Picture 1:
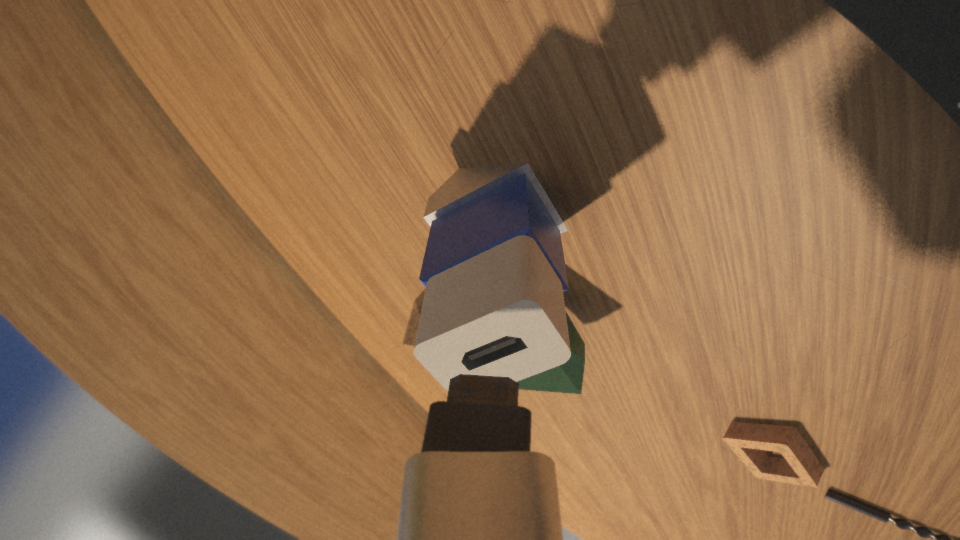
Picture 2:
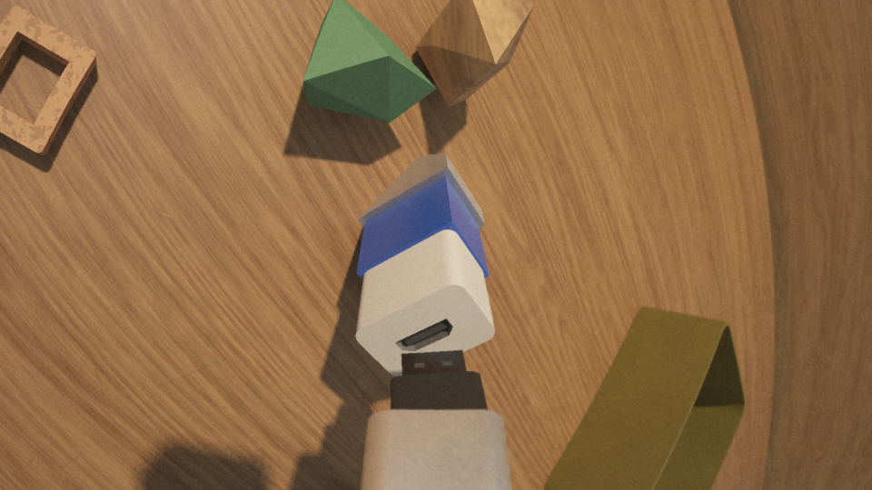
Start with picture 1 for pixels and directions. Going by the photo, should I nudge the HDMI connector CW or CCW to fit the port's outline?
Nudge it 31.2° CCW.

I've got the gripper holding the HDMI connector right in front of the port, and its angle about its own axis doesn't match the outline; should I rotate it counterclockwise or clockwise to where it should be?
Rotate it 31.2° counterclockwise.

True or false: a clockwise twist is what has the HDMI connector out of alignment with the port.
True

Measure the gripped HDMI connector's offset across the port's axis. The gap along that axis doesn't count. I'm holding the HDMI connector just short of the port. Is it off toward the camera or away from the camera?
It's off away from the camera.

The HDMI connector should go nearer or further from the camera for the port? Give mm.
Nearer, 1 mm.

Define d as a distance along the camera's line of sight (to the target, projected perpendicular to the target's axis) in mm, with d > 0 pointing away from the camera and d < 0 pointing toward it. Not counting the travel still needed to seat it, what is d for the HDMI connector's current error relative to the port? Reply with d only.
1

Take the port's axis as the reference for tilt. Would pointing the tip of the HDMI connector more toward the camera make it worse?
Yes

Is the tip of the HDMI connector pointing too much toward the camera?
Yes

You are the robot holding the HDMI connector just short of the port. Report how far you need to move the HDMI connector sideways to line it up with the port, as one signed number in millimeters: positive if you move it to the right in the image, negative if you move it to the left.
+1 mm

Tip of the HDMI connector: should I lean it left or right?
Left.

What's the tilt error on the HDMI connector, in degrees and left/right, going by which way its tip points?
2.7° right
